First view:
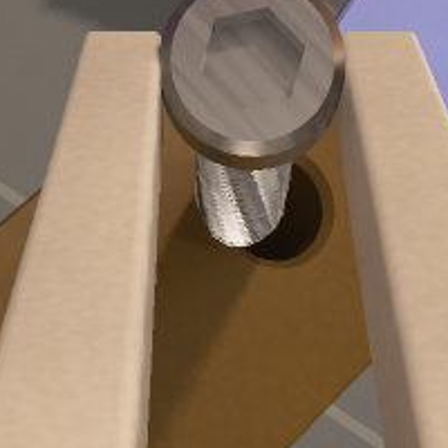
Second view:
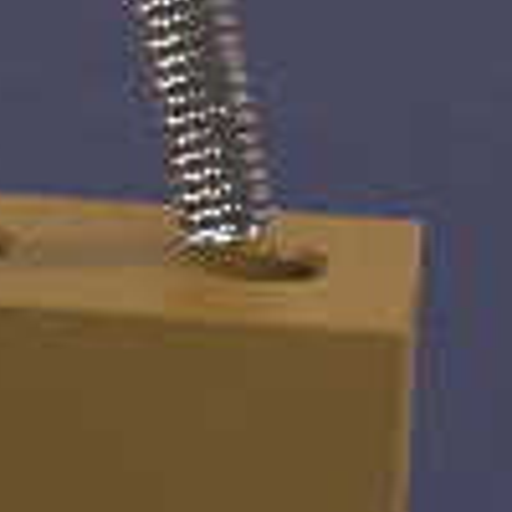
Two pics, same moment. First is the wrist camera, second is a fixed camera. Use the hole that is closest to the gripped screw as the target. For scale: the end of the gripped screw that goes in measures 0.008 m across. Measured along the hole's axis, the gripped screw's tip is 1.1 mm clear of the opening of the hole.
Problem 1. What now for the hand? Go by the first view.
Tilt the gripped screw's tail end 15° right and 5° up in the image, pivoting on its tip. Shift the gripped screw 3.7 mm right. Then push it straight in.
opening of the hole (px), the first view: [275, 205]
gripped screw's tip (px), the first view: [240, 201]
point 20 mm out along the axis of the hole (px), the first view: [345, 144]
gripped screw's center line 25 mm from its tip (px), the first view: [245, 144]
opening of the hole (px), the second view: [261, 262]
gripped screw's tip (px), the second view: [228, 237]
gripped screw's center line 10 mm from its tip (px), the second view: [204, 114]
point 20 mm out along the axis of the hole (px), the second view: [273, 15]
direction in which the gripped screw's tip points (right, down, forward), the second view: [0.20, 0.98, 0.09]
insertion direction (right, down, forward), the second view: [-0.01, 0.97, 0.26]
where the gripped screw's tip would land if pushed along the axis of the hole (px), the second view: [228, 251]
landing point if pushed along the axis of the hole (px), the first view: [236, 204]
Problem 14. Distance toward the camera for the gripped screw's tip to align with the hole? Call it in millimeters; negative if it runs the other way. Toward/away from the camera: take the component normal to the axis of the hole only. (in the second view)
2.6
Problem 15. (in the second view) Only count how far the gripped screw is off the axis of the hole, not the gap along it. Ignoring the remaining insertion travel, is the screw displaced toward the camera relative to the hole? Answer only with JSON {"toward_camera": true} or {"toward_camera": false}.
{"toward_camera": false}
